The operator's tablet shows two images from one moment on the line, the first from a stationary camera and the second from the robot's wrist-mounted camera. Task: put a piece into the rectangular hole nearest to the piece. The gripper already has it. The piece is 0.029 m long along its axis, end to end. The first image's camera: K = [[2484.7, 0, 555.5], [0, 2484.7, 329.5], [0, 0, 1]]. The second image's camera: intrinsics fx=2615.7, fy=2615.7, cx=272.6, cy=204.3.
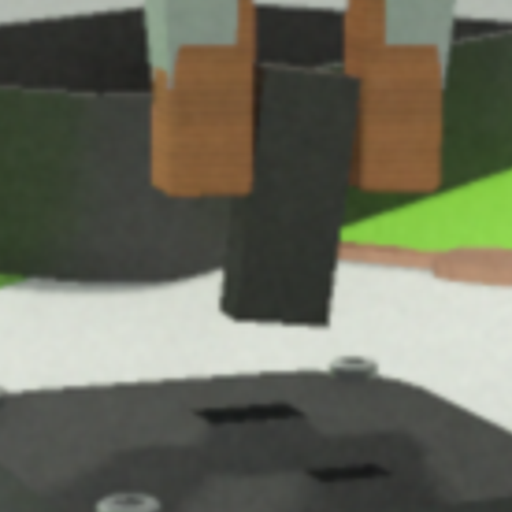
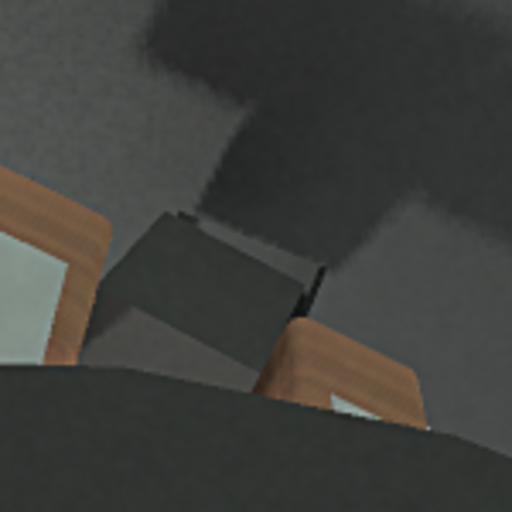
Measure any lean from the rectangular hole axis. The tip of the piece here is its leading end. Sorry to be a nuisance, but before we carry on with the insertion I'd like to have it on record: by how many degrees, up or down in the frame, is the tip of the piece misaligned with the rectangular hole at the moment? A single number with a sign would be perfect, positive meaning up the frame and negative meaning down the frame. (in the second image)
-3°
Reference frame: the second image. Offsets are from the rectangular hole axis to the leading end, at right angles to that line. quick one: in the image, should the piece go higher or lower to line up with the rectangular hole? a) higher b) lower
b
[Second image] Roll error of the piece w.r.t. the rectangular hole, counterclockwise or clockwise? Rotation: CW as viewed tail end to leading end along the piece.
clockwise
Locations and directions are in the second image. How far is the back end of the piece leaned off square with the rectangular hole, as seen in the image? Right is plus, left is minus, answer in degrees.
-6°
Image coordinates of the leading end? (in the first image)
[273, 320]
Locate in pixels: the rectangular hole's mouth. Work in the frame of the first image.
[249, 413]
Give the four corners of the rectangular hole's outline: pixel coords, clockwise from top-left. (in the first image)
[188, 410], [285, 402], [310, 416], [211, 424]
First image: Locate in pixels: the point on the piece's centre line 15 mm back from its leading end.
[289, 191]
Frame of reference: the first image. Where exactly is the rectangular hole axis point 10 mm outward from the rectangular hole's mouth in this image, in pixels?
[250, 329]
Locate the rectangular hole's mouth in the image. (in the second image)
[235, 283]
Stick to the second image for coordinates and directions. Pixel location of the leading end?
[214, 288]
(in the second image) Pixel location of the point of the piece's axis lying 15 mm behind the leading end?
[185, 330]
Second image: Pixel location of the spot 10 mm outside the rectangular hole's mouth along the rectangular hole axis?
[233, 315]
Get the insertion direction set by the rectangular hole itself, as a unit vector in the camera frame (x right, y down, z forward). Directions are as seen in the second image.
[0.00, -0.20, 0.98]
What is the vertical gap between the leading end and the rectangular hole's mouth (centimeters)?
1.13
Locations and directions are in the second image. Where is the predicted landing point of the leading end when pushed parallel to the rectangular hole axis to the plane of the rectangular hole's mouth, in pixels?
[217, 253]
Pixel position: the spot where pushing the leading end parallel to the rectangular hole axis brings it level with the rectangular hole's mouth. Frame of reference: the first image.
[271, 415]
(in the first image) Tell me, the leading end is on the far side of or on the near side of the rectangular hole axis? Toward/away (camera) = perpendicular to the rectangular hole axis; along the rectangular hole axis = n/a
near side
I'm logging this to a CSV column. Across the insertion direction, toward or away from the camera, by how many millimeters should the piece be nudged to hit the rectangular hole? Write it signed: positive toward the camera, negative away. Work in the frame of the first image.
-0.8
